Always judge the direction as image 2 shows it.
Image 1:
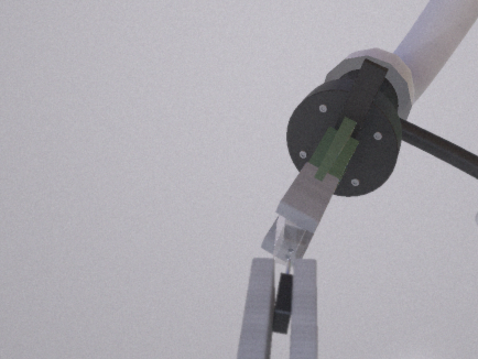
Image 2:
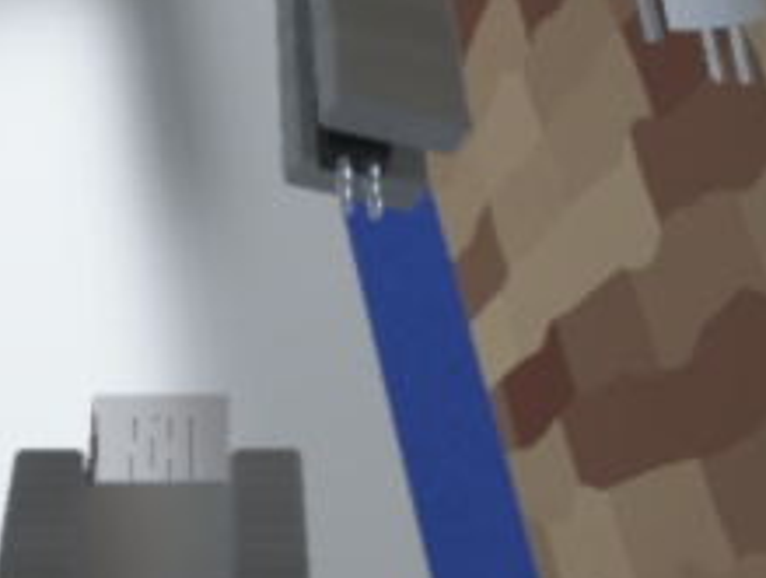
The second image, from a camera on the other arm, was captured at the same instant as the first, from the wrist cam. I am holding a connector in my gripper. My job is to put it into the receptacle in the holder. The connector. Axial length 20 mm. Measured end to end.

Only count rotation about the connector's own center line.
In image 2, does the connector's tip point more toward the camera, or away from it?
toward
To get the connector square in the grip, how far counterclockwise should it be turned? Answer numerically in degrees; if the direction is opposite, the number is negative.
-8
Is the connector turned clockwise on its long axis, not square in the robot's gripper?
no
